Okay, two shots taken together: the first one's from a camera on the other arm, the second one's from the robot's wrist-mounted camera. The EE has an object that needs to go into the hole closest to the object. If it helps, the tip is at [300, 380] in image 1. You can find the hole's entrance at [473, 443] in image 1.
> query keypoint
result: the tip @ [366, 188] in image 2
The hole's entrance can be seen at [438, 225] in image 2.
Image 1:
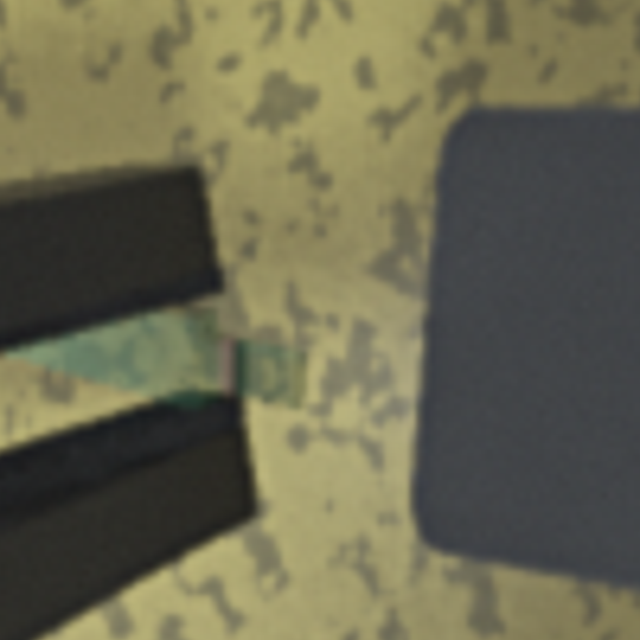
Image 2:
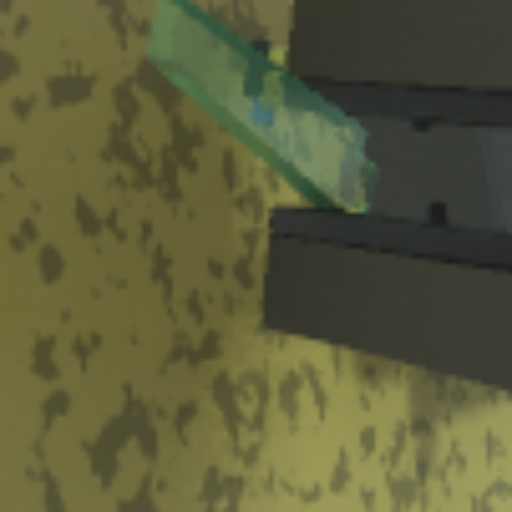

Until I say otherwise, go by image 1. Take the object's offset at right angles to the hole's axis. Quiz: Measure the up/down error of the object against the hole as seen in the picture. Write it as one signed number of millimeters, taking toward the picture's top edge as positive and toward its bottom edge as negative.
+2.4 mm
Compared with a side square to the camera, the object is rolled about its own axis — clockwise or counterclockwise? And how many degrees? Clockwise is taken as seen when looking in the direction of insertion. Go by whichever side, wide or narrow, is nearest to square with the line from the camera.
Unclear from this view: somewhere between 46 degrees clockwise and 10 degrees clockwise. I'd look again from closer, or from another side.
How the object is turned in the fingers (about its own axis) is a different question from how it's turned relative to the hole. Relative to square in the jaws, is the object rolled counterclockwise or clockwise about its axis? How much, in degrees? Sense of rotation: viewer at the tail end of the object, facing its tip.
Unclear from this view: probably between 20 degrees clockwise and 10 degrees counterclockwise. I'd look again from closer, or from another side.
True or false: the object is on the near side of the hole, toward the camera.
True
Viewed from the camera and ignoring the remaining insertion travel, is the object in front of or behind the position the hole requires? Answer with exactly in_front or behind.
in_front
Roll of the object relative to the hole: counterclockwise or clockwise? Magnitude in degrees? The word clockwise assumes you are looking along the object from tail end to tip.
Can't tell exactly from this view: somewhere between 26 degrees clockwise and 4 degrees counterclockwise. A closer look or another angle would help.
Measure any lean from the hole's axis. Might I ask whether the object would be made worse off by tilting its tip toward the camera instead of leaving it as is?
No
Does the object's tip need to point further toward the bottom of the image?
No
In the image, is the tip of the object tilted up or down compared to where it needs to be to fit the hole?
down
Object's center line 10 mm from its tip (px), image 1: [163, 350]
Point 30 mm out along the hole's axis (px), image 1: [140, 396]
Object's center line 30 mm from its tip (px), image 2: [232, 81]
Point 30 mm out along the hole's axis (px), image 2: [236, 220]
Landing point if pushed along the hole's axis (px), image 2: [444, 194]
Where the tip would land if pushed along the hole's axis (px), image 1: [465, 401]
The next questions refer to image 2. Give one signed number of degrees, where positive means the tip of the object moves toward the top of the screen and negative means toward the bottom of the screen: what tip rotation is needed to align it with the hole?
10
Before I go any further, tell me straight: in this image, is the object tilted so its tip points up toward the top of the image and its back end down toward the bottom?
No
